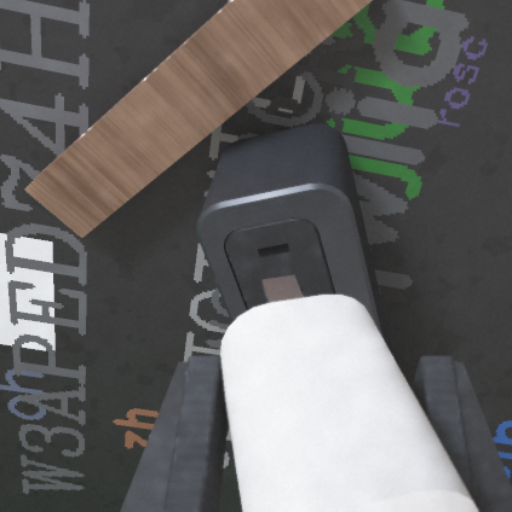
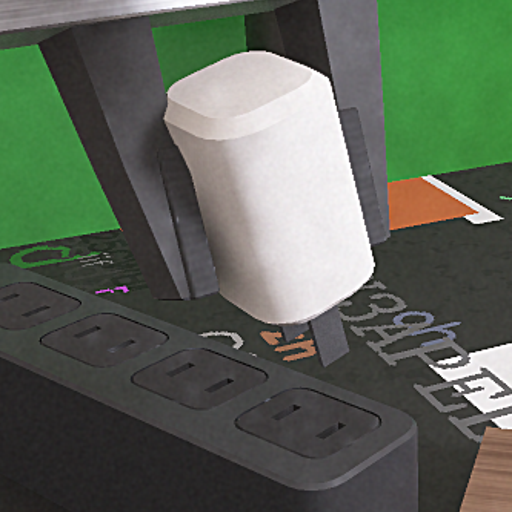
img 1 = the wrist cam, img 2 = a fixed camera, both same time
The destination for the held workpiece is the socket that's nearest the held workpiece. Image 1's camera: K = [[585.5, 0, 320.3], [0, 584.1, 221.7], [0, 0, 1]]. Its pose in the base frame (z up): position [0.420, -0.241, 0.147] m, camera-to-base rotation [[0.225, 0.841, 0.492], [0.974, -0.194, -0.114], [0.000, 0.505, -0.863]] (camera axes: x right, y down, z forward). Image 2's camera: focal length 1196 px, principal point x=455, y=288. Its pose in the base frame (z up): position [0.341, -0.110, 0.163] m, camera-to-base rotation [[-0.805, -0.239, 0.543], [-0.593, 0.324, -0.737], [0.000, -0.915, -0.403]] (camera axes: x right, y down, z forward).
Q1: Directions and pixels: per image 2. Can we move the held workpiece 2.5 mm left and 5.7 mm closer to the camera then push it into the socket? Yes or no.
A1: No. That move goes the wrong way. Tilt the held workpiece's tail end 10.7° right and 10.3° farther from the camera, pivoting on its leading end. Turn it 13.0° counterclockwise, as seen from its tail end. Shift the held workpiece 2.5 mm left and 5.7 mm farther from the camera. Then guide it straight in.
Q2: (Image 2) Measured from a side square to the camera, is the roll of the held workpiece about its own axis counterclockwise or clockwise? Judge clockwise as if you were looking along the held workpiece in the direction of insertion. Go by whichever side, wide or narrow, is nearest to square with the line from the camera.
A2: counterclockwise
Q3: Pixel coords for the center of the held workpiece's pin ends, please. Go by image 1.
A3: x=279, y=306
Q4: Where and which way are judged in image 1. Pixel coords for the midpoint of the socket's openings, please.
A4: x=281, y=272
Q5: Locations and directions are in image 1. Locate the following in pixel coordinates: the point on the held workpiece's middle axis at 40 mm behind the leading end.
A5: x=334, y=472
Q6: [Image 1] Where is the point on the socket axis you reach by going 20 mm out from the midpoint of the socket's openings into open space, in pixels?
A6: x=275, y=330
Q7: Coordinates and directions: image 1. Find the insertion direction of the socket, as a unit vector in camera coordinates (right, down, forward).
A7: [0.00, -0.51, 0.86]
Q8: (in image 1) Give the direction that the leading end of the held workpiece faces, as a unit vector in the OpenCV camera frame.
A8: [-0.25, -0.45, 0.86]
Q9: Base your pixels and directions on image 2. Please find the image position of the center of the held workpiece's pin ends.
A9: x=316, y=346
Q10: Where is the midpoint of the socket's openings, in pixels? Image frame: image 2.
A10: x=308, y=421
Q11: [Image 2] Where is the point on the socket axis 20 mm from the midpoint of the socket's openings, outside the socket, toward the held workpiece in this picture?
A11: x=303, y=335
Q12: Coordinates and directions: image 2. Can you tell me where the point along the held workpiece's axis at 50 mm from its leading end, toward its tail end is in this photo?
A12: x=251, y=124
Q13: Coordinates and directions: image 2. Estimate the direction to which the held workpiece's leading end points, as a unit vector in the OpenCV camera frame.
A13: [0.16, 0.80, 0.57]
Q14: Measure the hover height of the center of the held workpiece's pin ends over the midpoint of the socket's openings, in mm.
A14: 20.1 mm
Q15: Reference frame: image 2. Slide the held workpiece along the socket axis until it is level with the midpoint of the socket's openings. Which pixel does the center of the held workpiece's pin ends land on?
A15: x=320, y=434
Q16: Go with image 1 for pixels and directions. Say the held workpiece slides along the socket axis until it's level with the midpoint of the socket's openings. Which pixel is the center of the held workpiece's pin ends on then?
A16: x=284, y=250
